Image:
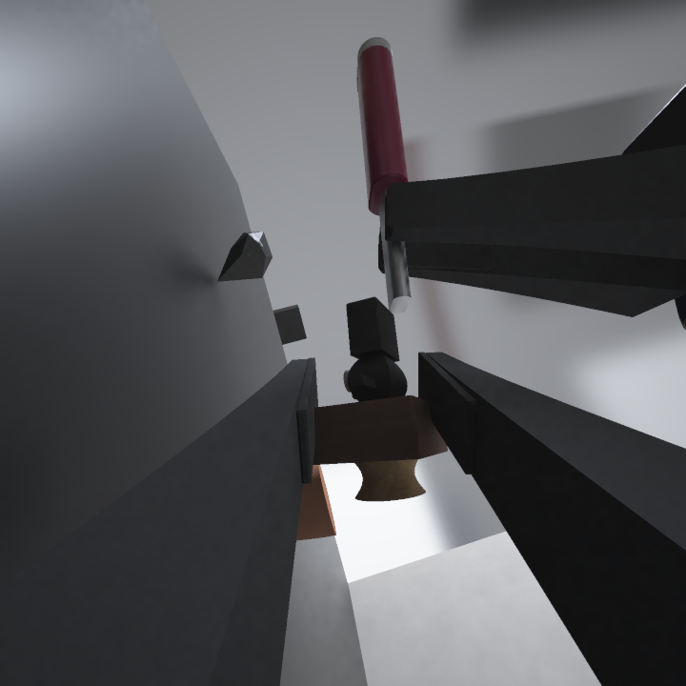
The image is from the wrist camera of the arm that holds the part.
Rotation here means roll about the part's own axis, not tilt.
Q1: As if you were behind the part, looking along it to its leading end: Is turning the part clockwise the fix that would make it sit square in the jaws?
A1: Yes
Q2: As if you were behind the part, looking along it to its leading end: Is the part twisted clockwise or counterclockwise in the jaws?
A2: Counterclockwise
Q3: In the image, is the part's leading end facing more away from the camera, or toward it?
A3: Away
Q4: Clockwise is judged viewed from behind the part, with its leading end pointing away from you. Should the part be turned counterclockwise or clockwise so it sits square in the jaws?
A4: Clockwise
